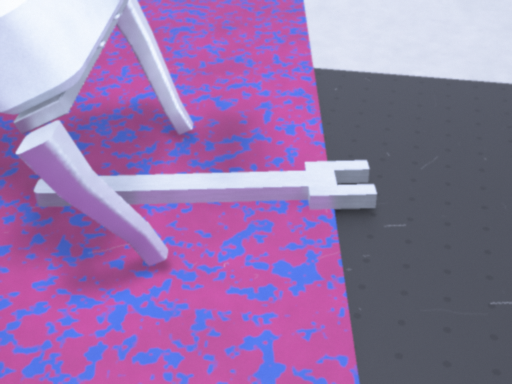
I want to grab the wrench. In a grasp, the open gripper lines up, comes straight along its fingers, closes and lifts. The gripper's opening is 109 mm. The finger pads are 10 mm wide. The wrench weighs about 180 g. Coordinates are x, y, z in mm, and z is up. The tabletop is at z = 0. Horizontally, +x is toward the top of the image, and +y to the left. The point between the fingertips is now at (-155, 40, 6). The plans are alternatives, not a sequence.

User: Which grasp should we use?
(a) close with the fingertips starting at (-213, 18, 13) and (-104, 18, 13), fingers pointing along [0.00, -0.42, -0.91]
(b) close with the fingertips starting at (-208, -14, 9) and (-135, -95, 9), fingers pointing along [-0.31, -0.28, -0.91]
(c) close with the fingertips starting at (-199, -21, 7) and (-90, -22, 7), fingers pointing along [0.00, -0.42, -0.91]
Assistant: (c)
